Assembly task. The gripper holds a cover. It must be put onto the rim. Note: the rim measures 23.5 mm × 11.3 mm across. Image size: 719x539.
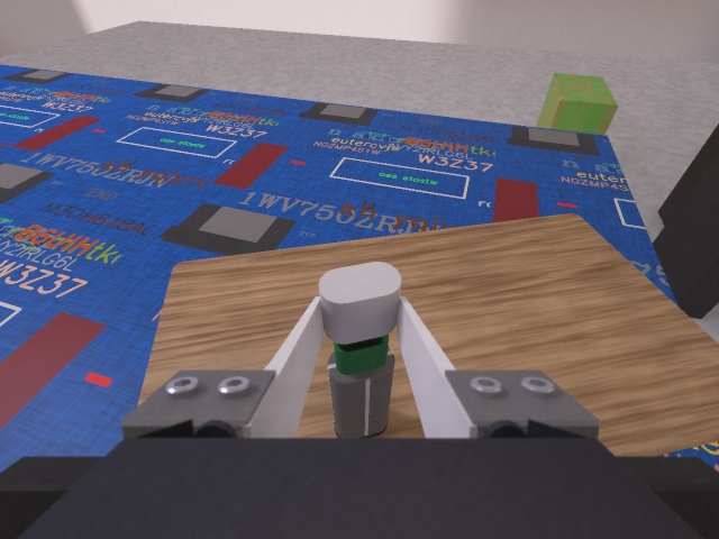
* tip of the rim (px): (361, 338)
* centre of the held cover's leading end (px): (360, 322)
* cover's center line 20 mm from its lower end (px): (360, 288)
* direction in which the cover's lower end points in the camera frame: [0.00, 0.72, 0.70]
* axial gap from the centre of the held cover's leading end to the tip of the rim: 11.1 mm
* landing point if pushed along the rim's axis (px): (360, 339)
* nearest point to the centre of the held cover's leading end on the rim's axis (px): (361, 322)
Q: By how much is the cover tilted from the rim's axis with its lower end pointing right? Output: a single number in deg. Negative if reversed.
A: 0
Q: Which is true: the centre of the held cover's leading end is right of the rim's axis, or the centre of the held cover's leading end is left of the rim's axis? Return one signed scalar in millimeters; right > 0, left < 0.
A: -0.5
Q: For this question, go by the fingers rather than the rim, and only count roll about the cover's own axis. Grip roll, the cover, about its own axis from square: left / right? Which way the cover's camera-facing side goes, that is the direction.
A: right
